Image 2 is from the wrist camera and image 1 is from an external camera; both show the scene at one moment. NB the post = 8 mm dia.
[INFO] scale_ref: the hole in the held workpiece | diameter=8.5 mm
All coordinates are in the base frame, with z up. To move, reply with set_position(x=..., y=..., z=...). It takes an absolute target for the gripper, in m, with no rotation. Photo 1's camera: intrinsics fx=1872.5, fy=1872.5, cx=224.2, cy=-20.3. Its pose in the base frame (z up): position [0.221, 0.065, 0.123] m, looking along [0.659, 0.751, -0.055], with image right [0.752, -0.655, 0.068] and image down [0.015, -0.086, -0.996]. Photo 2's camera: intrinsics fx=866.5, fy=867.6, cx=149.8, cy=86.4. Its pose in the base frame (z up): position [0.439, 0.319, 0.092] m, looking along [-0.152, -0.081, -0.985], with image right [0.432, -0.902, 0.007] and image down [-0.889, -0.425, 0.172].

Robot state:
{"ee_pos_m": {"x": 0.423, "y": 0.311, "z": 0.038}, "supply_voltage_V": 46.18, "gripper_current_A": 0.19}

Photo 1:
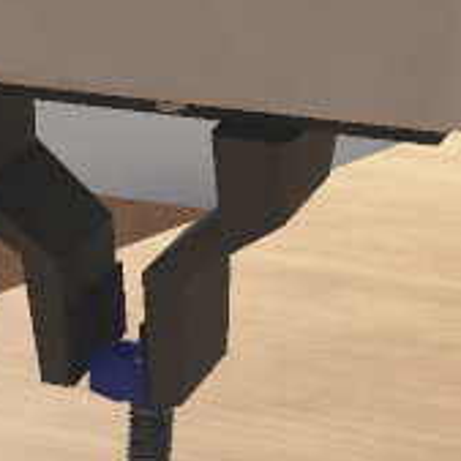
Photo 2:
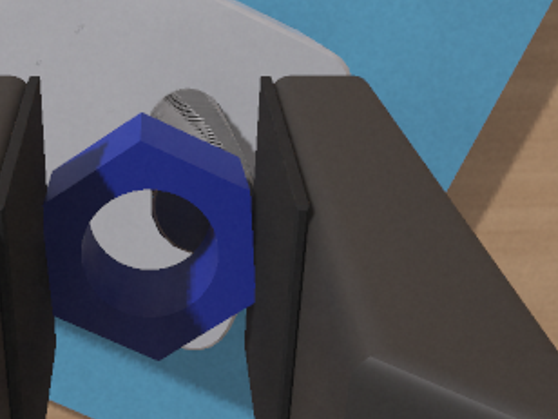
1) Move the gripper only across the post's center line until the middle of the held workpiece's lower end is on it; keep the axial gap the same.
set_position(x=0.425, y=0.307, z=0.038)
